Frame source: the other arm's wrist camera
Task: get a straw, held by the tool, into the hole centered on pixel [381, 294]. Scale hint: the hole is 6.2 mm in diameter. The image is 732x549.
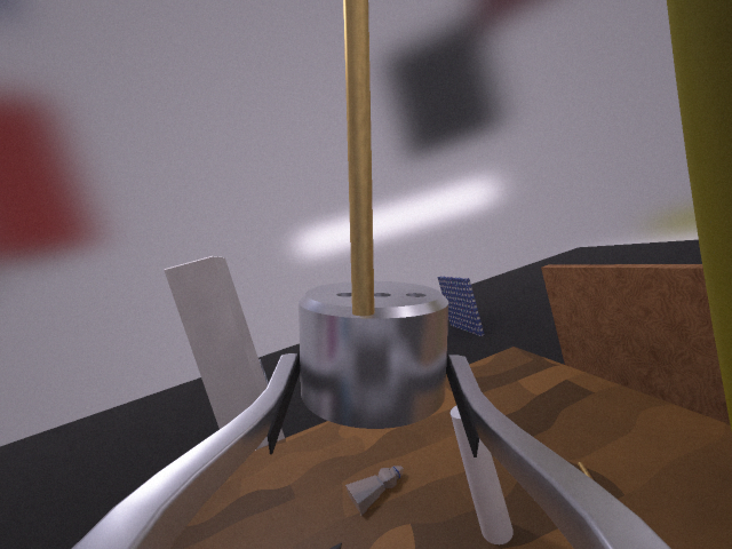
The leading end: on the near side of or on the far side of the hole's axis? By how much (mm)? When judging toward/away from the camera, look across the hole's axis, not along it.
23 mm to the near side

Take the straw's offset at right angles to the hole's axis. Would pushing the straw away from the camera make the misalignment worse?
No

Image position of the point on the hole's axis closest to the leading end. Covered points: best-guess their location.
(381, 294)

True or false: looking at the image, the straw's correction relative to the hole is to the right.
True

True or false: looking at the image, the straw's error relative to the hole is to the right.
False

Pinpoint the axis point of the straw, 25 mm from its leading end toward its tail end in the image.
(360, 206)

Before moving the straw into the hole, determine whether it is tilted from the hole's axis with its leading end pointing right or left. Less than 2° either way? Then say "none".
none

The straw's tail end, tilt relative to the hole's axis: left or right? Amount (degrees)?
1.3° left

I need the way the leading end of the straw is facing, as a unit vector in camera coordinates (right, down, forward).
[0.02, 0.99, 0.13]

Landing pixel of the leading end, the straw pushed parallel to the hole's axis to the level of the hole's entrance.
(363, 314)

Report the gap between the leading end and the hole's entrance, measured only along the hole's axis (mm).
0

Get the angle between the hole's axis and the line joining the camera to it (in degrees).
78.4

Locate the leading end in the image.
(363, 313)

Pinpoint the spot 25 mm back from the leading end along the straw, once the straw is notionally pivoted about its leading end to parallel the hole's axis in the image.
(363, 206)

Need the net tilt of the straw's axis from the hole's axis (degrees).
1.5
